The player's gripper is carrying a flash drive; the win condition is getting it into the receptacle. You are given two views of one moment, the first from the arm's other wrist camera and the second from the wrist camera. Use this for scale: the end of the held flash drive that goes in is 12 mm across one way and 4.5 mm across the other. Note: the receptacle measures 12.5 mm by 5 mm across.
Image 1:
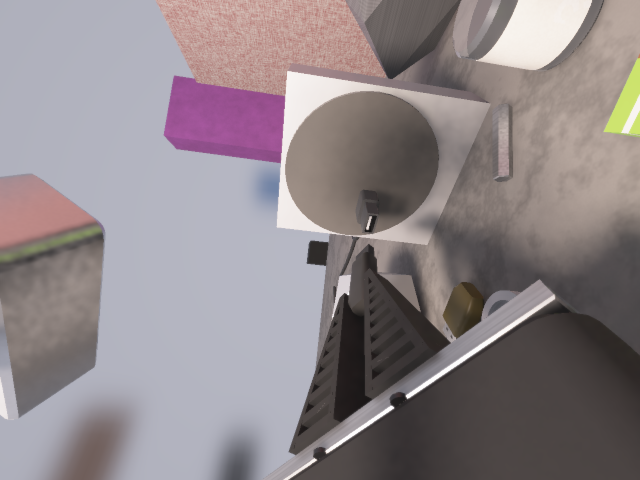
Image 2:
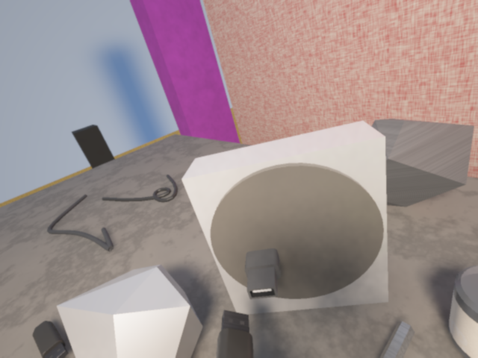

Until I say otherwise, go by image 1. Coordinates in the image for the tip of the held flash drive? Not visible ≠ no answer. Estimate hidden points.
(364, 252)
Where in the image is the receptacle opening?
(370, 223)
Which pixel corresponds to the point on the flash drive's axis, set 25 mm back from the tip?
(363, 275)
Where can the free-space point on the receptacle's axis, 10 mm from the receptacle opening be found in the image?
(372, 233)
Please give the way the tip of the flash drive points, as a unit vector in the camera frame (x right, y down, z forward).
[0.15, -0.46, 0.88]
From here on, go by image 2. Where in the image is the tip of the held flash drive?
(235, 315)
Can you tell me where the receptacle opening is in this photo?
(262, 293)
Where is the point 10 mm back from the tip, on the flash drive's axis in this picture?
(235, 333)
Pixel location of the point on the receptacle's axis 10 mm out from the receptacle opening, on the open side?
(262, 311)
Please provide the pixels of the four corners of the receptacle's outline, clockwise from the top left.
(249, 291), (273, 288), (275, 295), (251, 297)
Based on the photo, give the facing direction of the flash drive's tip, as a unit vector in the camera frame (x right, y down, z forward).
[0.00, -0.27, 0.96]
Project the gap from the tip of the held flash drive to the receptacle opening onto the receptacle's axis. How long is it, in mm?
12.5 mm
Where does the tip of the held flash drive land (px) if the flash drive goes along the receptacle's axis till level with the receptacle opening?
(237, 292)
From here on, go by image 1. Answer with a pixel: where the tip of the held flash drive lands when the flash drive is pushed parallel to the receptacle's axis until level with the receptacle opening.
(362, 239)
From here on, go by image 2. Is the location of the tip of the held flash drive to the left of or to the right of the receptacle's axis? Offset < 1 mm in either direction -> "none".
Left
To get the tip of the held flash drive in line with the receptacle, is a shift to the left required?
No
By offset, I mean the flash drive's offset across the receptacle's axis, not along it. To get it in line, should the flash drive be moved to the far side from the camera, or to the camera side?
To the camera side, 1.5 mm.
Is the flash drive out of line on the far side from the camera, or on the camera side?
On the far side from the camera, 1.5 mm.
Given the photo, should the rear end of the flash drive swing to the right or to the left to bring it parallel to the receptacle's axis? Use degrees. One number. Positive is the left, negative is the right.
+5.1
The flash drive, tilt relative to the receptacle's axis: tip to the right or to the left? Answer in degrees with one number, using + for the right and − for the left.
-5.1
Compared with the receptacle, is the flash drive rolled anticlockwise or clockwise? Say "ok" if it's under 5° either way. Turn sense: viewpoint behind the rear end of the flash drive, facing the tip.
Clockwise
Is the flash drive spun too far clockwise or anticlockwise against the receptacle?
clockwise
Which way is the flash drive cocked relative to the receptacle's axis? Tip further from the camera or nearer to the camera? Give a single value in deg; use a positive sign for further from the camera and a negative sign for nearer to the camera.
+11.5
